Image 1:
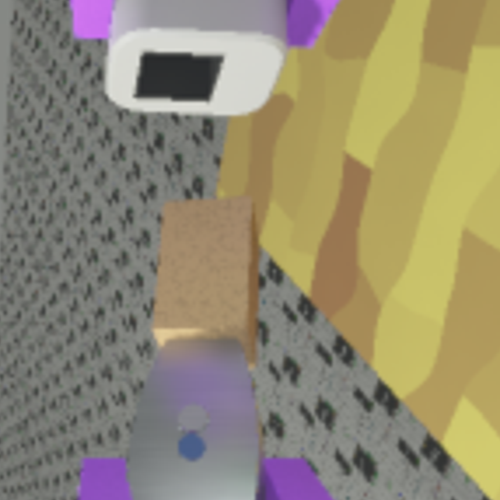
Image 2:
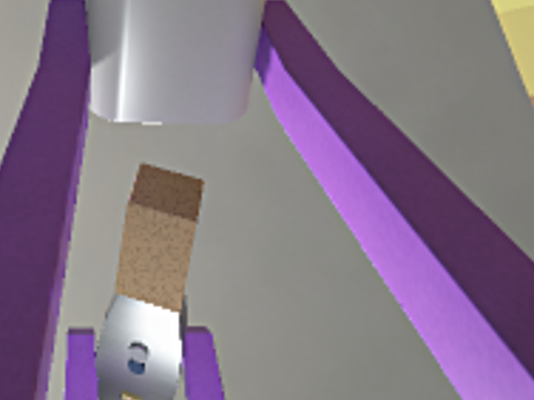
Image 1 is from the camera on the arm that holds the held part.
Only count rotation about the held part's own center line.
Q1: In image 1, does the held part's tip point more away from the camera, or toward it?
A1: Away
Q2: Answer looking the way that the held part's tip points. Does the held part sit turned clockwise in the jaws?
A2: No
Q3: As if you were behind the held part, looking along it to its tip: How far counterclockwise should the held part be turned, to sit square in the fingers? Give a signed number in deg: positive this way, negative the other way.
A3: -17
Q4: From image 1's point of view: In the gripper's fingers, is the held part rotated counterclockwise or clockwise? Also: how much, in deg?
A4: 17° counterclockwise
